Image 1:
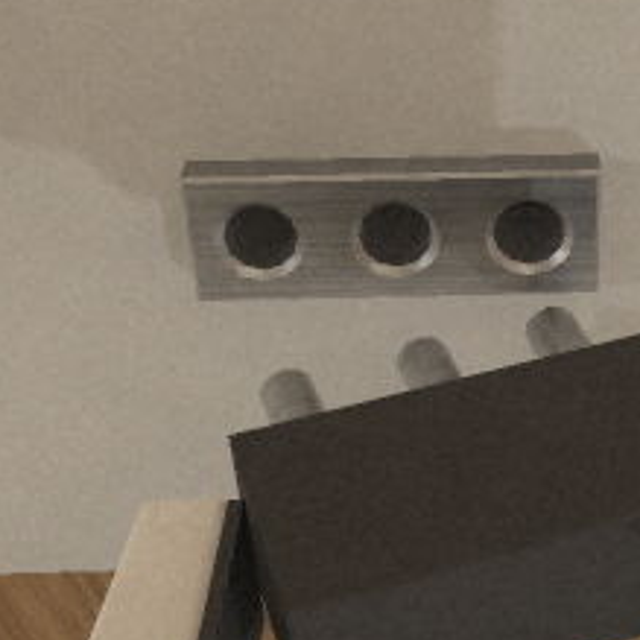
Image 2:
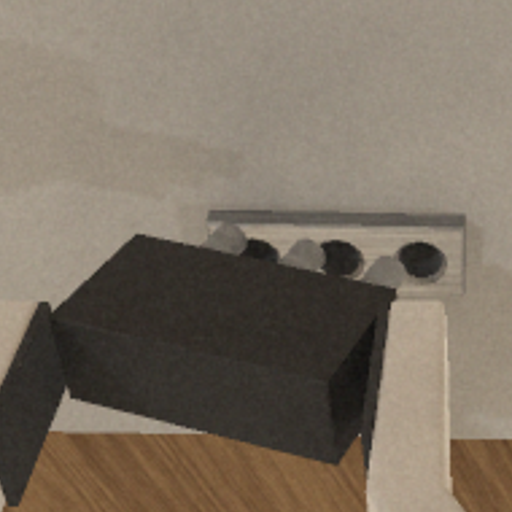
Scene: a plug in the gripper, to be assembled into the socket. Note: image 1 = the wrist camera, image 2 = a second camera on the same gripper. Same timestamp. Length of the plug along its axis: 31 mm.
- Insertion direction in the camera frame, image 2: [0.00, -0.63, 0.77]
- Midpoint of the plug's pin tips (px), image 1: (422, 358)
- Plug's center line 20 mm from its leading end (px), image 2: (237, 338)
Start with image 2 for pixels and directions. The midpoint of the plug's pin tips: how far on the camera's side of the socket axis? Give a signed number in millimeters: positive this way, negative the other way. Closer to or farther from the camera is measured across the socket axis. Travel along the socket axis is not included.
6.9
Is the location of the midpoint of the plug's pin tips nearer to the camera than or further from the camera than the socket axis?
Nearer
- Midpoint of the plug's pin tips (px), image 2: (309, 253)
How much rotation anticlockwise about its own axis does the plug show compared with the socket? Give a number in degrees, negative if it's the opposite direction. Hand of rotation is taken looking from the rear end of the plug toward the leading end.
1
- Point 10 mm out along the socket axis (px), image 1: (390, 298)
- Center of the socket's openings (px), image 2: (337, 261)
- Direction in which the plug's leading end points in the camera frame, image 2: [0.32, -0.56, 0.76]
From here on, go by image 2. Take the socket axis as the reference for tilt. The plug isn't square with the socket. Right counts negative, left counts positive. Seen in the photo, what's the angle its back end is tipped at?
19°
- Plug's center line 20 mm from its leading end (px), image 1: (500, 505)
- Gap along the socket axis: 7.9 mm
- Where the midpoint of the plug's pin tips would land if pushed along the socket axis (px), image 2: (317, 219)
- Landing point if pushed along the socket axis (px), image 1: (424, 310)
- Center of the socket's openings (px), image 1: (395, 239)
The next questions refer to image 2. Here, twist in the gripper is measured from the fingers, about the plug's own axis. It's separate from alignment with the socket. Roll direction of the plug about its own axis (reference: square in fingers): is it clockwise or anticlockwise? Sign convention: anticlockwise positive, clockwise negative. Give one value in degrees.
-1
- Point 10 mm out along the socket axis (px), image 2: (328, 305)
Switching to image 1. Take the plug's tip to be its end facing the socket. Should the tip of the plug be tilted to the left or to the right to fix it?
The tip should be tilted to the right.
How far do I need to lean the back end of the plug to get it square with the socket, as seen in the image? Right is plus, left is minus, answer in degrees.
-19°
